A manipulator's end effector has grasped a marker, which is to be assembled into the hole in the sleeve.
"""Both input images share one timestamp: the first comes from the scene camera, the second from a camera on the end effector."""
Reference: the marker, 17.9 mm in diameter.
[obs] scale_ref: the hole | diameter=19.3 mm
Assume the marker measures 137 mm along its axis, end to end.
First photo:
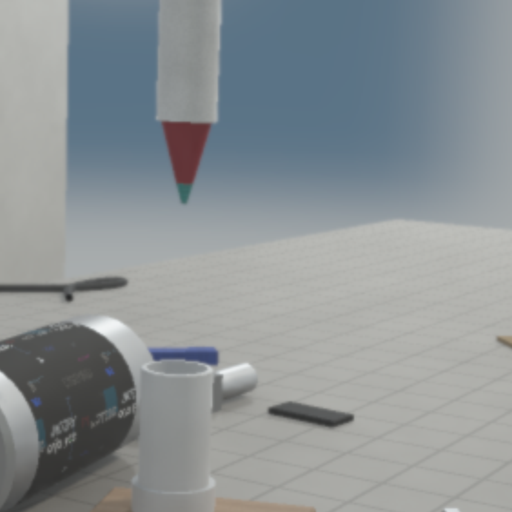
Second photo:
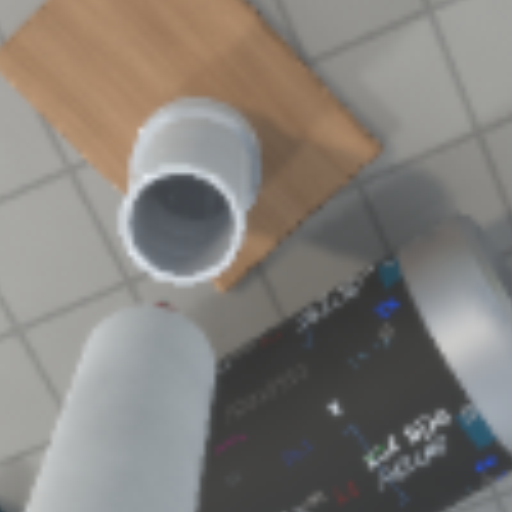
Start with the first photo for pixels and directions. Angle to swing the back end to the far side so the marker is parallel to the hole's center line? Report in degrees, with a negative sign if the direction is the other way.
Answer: 0
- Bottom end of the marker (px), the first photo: (184, 203)
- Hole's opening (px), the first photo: (177, 367)
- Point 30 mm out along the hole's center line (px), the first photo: (180, 272)
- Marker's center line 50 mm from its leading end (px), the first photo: (189, 33)
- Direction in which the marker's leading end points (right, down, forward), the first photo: [-0.04, 0.98, 0.21]
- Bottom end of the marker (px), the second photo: (164, 305)
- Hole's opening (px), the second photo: (182, 225)
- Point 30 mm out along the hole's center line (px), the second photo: (168, 279)
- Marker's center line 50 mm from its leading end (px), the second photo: (129, 447)
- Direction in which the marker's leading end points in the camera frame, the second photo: [-0.03, -0.43, 0.90]
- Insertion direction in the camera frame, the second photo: [-0.03, -0.43, 0.90]
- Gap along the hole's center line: 51.4 mm
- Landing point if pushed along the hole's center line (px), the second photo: (189, 208)
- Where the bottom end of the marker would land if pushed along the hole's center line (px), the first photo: (178, 370)
